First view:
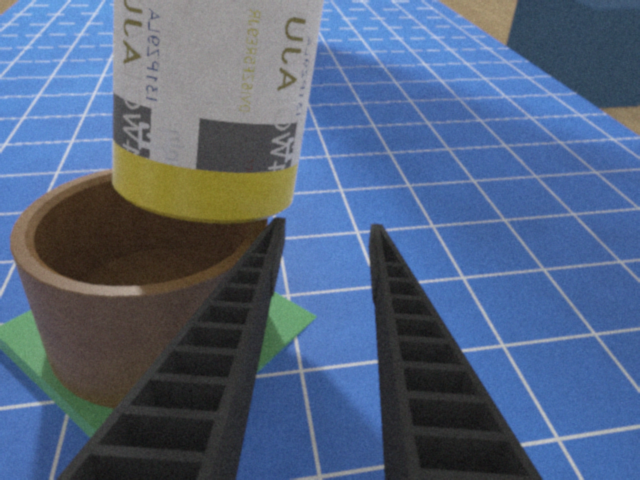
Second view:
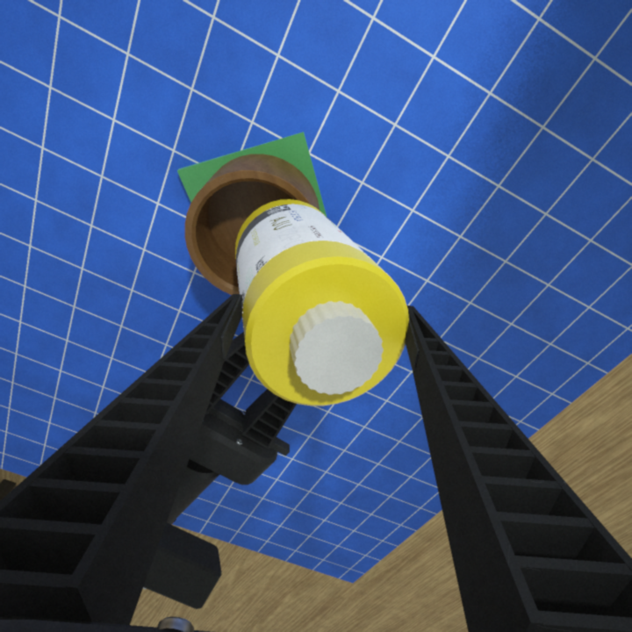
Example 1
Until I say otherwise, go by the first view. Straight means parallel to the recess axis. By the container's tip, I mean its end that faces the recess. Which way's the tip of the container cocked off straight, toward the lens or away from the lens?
Toward
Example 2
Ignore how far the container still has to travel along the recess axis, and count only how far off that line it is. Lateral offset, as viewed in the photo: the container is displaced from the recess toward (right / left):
Right
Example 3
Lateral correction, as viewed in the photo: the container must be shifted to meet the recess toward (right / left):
Left
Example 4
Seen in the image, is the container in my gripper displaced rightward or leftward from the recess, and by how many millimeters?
Rightward, 20.9 mm
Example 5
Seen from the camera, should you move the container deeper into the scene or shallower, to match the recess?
Shallower
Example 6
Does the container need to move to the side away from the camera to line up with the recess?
No
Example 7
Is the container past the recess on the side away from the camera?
Yes
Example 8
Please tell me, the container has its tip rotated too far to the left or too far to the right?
Too far to the left.
